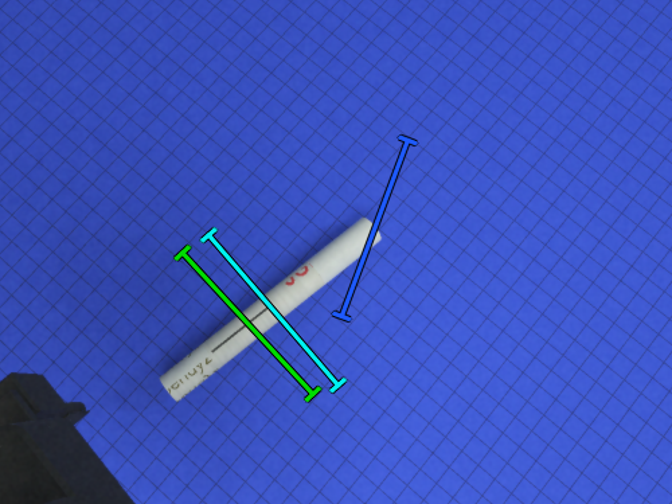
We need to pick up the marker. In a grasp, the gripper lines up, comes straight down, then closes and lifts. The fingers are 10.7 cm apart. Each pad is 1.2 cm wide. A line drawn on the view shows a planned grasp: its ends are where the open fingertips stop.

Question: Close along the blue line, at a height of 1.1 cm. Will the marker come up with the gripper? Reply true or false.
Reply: false
